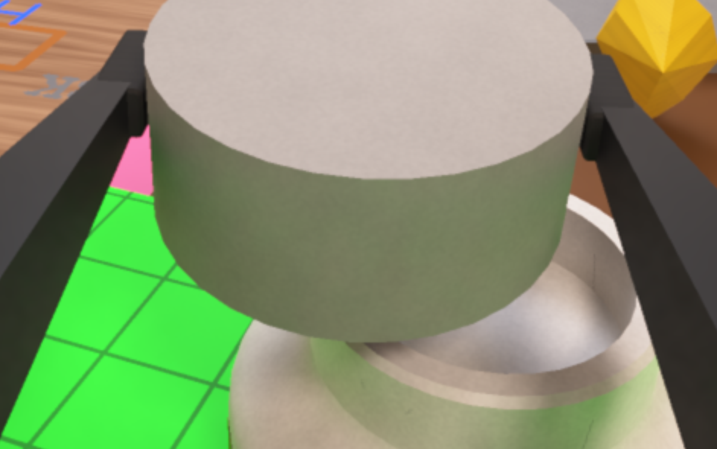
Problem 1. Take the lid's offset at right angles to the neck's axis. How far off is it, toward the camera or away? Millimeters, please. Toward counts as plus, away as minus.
-0.8 mm
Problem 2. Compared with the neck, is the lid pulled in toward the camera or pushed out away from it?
Pushed out
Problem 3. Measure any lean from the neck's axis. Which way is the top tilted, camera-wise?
Toward the camera.
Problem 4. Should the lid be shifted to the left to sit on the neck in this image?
No
